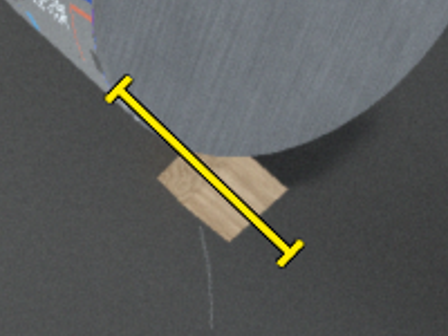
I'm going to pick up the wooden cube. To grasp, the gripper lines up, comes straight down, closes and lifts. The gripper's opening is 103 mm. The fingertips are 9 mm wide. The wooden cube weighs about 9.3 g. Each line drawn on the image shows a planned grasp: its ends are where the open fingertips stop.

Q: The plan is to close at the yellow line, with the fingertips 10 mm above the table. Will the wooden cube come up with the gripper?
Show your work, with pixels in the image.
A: Open fingertips: (118, 89) and (290, 253)
Way in: clear.
The fingers overlap it by 15 mm from their tips.
Width at the pads: 25 mm
Once gripped, the pads press on it head-on.
Weight: about 9.3 g
Center of mass: (219, 183), 1 mm horizontally from the middle of where it's gripped
The pads can hold that.
Answer: Yes.
